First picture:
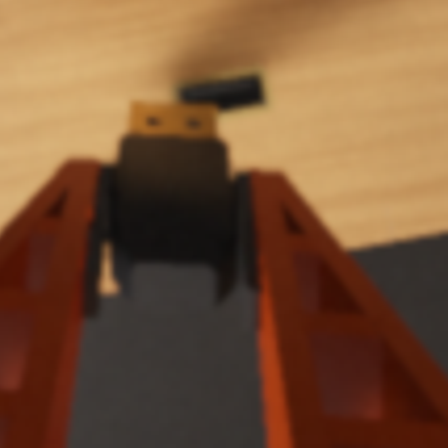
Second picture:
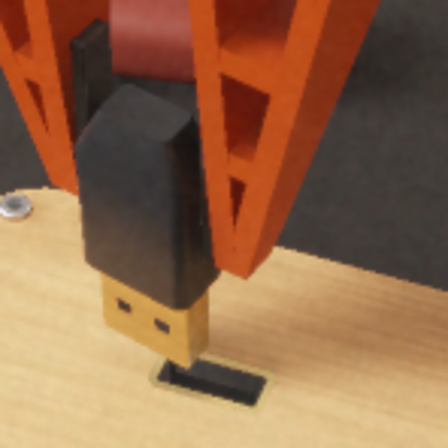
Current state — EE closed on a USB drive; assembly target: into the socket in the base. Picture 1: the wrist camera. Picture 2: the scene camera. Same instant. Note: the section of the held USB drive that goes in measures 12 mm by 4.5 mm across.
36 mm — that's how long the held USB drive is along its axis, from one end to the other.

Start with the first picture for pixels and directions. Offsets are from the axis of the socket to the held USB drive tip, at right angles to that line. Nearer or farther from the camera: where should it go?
nearer
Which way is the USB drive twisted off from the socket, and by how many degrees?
Clockwise, 14°
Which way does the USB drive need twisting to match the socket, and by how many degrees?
Counterclockwise, 14°
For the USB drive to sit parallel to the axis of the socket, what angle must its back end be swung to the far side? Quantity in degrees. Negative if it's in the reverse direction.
-1
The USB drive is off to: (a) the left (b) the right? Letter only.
a
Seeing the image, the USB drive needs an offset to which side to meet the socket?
The right
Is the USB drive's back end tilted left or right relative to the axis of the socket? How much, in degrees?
Right, 1°
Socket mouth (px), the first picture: (221, 96)
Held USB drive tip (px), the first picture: (172, 118)
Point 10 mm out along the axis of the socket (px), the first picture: (224, 130)
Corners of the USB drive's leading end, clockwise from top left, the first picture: (129, 99), (216, 104), (215, 136), (128, 131)
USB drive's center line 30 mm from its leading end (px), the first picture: (173, 252)
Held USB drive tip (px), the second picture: (156, 335)
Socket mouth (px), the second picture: (212, 379)
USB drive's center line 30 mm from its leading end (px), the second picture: (147, 153)
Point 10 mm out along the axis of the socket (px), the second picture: (211, 323)
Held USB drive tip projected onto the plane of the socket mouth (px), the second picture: (157, 360)
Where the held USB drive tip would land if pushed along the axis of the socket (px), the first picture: (172, 102)
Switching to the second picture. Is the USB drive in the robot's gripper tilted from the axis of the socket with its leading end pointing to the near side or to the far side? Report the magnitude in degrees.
Far side, 1°
